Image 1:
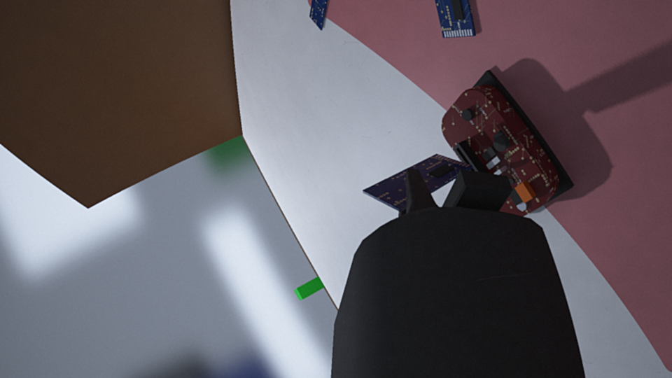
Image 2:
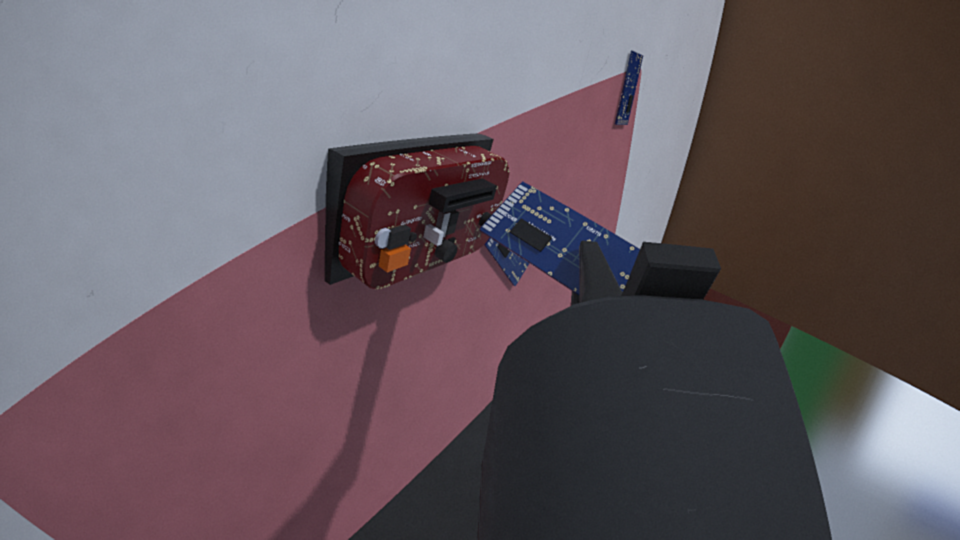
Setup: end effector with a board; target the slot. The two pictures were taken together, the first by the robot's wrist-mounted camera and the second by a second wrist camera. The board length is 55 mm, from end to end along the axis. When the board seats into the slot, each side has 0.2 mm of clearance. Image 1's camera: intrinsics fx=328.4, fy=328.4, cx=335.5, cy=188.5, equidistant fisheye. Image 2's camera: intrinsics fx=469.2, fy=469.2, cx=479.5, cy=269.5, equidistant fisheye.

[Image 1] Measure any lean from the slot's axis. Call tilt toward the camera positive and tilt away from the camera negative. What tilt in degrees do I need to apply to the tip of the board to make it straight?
+2°
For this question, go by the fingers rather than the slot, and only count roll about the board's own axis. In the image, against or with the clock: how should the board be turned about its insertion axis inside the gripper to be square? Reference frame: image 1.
with the clock
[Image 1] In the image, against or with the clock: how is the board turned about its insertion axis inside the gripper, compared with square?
against the clock
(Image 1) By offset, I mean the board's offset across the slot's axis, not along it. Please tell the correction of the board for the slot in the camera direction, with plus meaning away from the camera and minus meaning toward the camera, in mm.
-0.8 mm
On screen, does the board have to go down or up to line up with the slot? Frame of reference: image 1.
Down
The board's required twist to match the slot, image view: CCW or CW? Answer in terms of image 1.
CW
